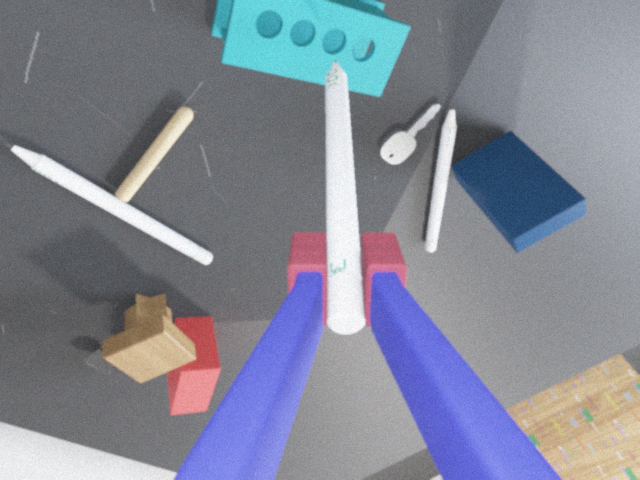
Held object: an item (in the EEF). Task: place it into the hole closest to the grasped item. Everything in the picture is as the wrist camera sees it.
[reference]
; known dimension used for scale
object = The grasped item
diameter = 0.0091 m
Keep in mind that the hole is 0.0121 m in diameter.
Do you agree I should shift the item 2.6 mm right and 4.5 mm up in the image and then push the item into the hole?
No. Swing the item's back end 17° right, pivoting on its leading end. Then make that move, and guide it straight in.

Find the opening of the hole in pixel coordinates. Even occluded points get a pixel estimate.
(334, 41)

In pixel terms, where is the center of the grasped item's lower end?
(335, 60)

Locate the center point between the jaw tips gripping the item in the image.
(343, 260)

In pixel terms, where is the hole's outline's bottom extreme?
(334, 54)

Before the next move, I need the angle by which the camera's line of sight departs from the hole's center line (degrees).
28°

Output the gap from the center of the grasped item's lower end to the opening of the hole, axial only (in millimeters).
9.7 mm

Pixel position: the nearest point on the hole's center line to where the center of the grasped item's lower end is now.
(341, 50)

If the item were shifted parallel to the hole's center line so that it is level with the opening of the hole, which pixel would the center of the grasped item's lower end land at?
(328, 52)
